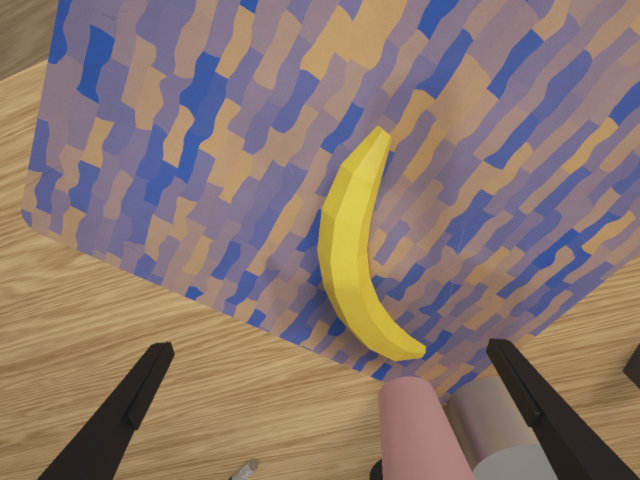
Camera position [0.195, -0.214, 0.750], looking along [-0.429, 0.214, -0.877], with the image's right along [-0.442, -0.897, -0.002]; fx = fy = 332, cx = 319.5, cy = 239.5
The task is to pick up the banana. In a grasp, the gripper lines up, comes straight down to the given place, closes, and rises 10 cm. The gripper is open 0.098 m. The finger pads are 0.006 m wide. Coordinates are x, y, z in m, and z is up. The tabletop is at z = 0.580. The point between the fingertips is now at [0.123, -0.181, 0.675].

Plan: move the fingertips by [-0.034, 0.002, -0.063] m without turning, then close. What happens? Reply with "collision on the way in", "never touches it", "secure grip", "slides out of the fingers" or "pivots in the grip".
never touches it
